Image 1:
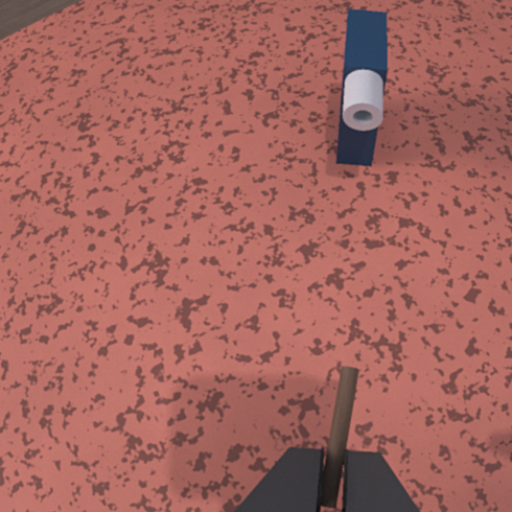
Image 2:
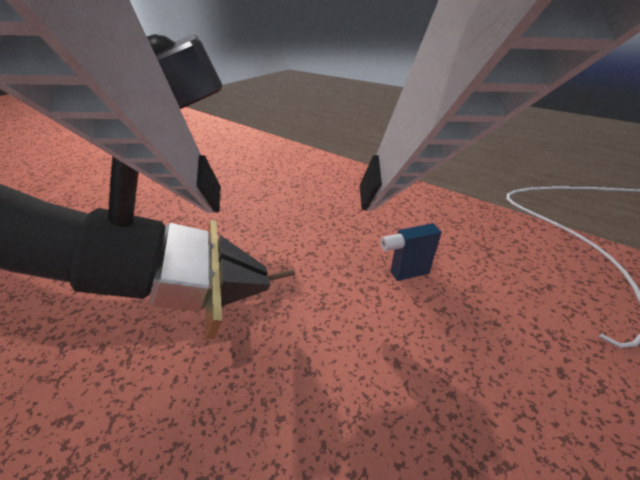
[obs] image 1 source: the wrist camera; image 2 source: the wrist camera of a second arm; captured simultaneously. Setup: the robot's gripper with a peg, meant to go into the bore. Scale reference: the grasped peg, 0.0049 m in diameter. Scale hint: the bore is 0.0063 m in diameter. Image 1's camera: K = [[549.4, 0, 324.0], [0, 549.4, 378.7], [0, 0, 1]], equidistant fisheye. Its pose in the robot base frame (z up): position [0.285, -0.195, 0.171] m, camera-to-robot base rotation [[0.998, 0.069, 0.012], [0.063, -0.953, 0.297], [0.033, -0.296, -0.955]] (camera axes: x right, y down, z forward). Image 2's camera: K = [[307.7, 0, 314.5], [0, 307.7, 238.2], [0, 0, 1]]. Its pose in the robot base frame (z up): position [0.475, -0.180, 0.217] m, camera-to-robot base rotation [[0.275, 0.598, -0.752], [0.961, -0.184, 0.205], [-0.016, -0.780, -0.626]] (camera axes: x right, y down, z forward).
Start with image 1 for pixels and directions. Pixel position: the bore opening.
(362, 117)
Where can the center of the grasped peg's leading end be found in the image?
(350, 368)
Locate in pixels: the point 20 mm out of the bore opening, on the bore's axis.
(361, 164)
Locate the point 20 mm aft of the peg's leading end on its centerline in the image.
(337, 443)
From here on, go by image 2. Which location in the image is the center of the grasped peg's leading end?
(294, 272)
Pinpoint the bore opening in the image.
(383, 244)
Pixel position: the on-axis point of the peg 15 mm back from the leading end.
(277, 276)
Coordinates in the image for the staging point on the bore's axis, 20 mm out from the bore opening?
(362, 248)
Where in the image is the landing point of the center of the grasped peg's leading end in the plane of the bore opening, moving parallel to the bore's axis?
(382, 253)
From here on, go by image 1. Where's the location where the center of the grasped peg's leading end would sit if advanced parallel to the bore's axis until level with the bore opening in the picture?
(360, 139)
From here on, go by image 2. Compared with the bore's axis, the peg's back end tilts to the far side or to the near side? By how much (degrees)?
9° to the far side
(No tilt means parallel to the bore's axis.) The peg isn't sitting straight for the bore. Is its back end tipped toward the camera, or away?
Away
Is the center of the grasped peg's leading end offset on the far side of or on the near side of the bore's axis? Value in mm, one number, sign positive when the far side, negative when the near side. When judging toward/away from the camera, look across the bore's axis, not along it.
7.4
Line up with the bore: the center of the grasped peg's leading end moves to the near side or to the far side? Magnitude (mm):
7.4 mm to the near side
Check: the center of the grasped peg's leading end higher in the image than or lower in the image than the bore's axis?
Lower
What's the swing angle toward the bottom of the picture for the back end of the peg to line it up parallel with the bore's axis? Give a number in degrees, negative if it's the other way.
-1
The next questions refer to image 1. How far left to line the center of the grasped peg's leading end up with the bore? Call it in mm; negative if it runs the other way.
-0.5
